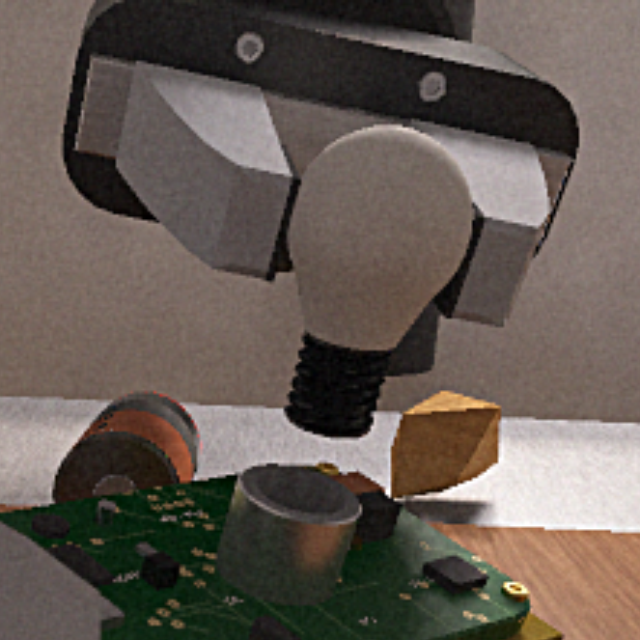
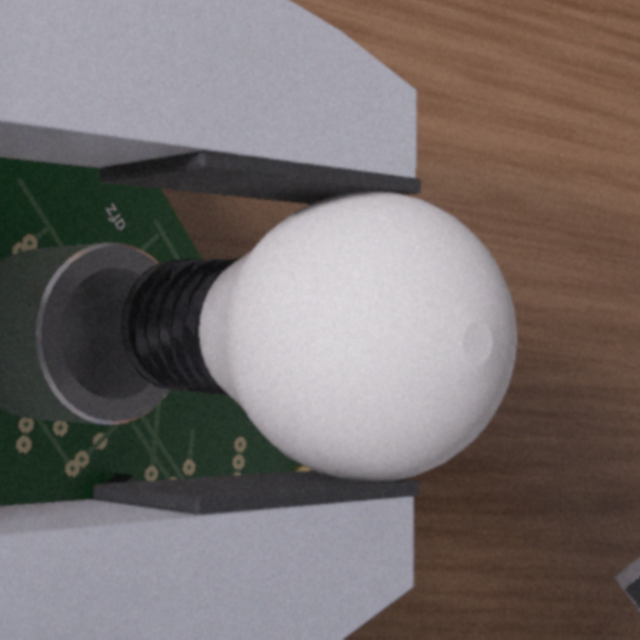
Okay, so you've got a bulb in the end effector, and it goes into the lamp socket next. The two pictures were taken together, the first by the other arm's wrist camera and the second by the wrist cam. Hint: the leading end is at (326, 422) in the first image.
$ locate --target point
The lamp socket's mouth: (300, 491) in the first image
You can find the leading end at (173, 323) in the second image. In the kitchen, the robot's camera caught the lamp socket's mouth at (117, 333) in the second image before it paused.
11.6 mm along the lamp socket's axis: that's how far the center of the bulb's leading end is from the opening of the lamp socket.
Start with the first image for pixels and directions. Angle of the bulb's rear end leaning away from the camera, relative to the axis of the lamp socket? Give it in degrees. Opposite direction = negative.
1
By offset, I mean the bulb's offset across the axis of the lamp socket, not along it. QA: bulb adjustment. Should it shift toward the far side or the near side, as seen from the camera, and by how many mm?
Near side, 1 mm
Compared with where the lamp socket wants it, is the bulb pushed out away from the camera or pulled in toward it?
Pushed out
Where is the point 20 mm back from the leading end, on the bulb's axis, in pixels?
(360, 294)
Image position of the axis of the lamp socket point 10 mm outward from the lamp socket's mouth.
(318, 434)
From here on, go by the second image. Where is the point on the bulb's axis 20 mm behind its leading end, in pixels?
(297, 331)
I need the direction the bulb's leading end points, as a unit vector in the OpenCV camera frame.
[-0.69, -0.01, 0.73]
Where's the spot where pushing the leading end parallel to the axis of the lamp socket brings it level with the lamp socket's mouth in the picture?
(108, 324)
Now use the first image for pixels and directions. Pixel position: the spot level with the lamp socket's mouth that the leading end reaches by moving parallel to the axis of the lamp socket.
(305, 489)
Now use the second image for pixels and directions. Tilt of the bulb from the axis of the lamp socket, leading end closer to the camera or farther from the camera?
farther
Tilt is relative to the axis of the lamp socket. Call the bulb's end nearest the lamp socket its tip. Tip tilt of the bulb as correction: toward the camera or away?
As correction, the tip should be tilted 2° toward the camera.
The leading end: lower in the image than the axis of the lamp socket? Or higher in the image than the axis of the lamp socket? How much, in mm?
1 mm higher
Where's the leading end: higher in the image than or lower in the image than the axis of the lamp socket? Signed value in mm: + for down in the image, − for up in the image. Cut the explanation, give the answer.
-1
